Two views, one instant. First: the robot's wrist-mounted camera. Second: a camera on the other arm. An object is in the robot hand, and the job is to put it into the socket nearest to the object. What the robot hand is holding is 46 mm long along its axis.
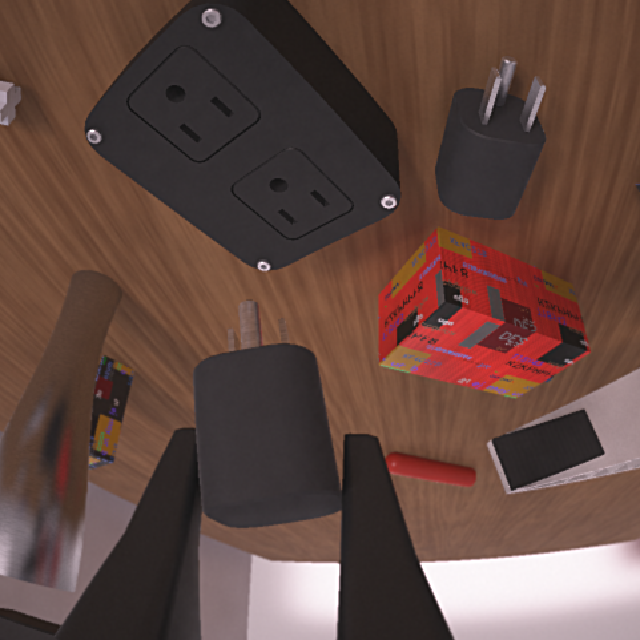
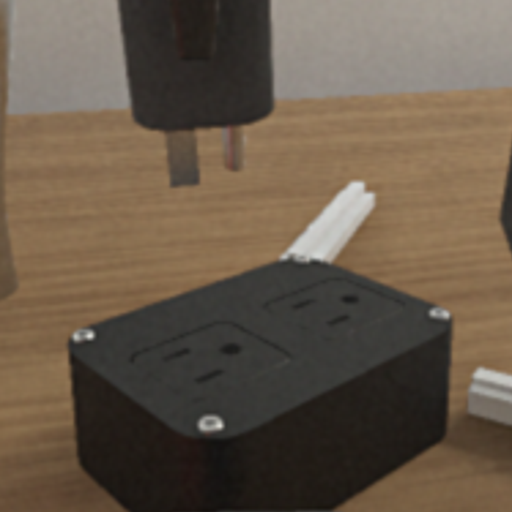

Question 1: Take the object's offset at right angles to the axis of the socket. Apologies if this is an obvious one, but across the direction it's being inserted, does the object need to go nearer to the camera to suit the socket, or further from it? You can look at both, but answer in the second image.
nearer

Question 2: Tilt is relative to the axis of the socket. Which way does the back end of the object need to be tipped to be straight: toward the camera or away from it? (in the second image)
The back end needs to be tipped away from the camera.

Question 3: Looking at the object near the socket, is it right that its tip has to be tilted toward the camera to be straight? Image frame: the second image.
Yes

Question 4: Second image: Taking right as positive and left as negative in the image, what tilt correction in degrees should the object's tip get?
-2°

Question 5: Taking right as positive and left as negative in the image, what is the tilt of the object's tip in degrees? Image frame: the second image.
2°

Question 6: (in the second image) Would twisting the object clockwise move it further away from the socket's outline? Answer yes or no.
Yes

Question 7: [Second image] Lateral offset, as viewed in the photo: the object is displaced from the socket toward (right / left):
Right
